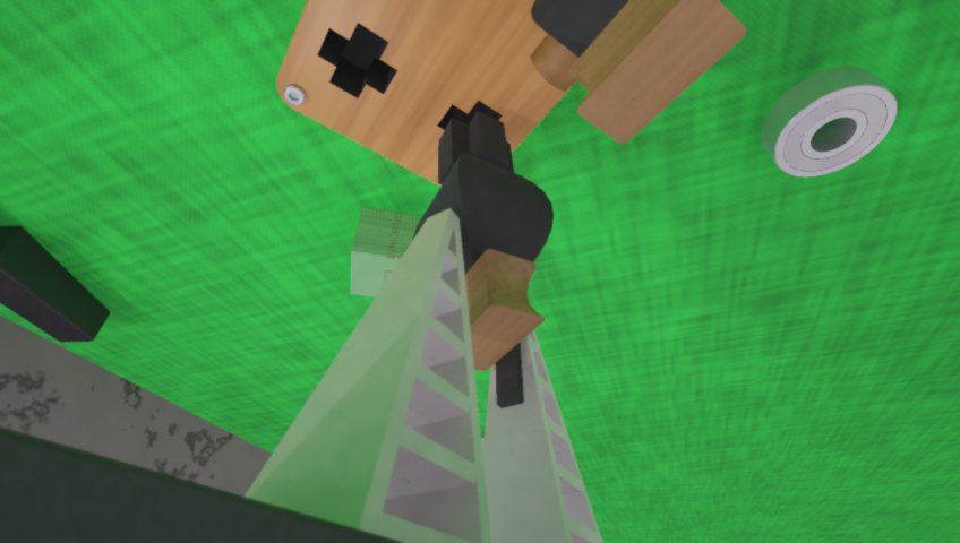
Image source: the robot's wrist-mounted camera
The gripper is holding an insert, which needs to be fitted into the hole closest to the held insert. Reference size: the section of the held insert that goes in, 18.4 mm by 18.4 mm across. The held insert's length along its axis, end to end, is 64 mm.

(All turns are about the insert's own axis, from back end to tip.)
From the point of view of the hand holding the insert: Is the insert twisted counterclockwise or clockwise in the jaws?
counterclockwise
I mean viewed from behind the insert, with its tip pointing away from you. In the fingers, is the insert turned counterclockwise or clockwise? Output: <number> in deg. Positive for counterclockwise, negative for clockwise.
+32
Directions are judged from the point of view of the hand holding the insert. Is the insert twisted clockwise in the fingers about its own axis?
no
